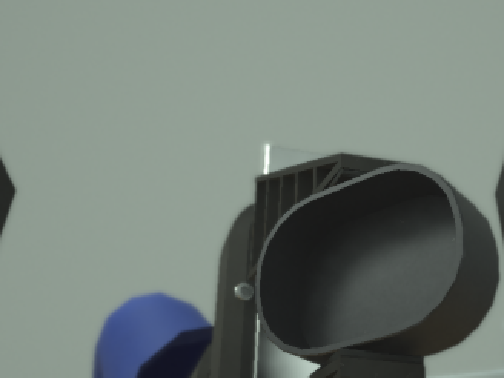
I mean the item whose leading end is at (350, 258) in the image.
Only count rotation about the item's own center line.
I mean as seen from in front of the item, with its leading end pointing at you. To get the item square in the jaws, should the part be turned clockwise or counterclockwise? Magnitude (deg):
5 degrees clockwise
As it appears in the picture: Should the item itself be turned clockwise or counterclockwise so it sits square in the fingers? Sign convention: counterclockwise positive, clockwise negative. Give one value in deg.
-5
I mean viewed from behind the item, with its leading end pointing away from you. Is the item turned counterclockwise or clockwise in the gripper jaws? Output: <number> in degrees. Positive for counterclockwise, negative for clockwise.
-5
